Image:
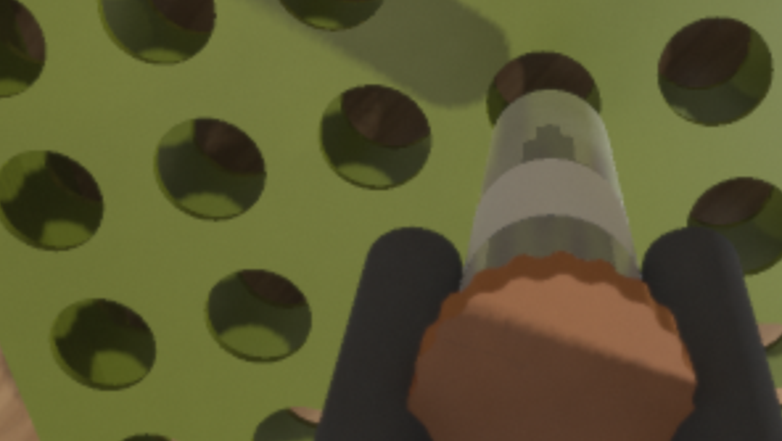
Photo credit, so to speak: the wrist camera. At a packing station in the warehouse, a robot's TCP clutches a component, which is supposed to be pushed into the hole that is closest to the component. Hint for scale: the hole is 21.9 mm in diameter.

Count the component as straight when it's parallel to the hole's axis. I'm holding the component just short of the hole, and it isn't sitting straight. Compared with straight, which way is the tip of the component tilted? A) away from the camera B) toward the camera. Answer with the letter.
A
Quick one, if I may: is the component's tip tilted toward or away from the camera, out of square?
Away
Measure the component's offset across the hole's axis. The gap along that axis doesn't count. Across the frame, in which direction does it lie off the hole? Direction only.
right
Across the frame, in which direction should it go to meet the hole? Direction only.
left
